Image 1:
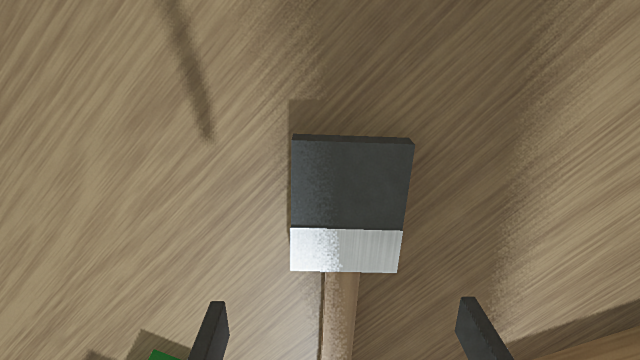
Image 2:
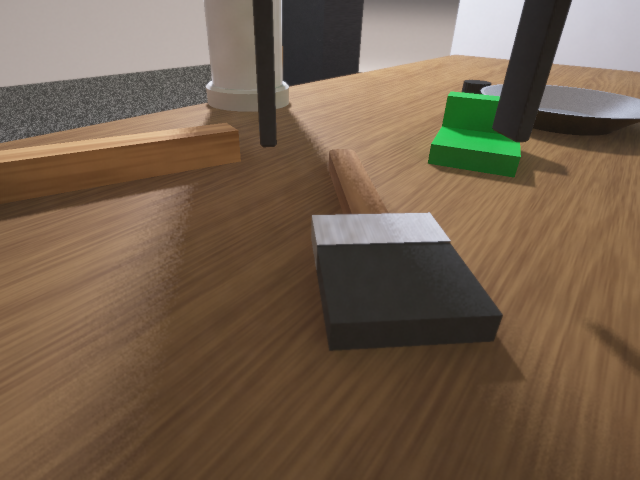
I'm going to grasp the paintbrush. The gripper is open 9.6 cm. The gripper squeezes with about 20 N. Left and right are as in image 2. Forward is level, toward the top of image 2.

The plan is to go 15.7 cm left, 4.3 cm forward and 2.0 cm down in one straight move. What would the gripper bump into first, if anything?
Nothing
